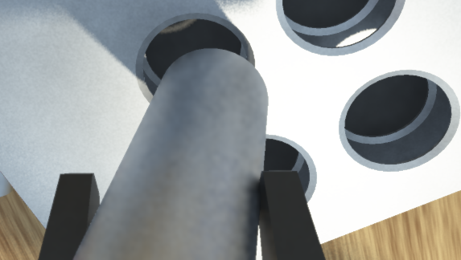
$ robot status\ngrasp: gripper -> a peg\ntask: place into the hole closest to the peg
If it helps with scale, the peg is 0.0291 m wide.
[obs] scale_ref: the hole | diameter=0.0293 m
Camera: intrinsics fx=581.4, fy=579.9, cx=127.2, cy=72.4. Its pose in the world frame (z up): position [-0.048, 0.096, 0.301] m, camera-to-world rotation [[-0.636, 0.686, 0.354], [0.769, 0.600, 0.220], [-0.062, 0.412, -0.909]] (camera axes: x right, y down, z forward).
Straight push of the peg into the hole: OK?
Not yet. Tilt the peg's rear end 11° right and 2° away from the camera, pivoting on its tip. Move the peg 4 mm left and 5 mm towards the camera. Then slide it straight in.
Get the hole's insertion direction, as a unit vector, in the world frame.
[0.00, 0.00, -1.00]
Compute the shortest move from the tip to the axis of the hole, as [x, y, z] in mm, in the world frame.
[-0.3, -6.6, 0.0]
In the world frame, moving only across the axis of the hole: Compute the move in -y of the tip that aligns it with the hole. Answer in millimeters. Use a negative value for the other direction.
+7
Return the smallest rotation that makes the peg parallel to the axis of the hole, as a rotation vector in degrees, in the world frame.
[-9, -7, 0]
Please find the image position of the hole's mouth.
(195, 69)
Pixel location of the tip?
(213, 96)
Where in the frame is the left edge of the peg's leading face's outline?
(167, 98)
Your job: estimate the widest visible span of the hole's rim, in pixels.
106
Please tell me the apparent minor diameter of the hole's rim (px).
95
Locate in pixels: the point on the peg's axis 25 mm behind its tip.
(200, 142)
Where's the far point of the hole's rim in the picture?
(201, 115)
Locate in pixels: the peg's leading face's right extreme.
(261, 93)
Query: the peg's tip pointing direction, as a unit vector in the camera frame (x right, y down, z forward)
[0.25, -0.39, 0.89]
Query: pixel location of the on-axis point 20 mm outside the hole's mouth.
(198, 102)
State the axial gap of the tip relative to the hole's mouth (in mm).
7
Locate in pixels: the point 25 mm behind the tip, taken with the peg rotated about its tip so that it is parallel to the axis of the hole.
(221, 144)
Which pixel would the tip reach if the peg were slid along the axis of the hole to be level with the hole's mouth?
(211, 84)
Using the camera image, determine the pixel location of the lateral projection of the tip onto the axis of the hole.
(196, 80)
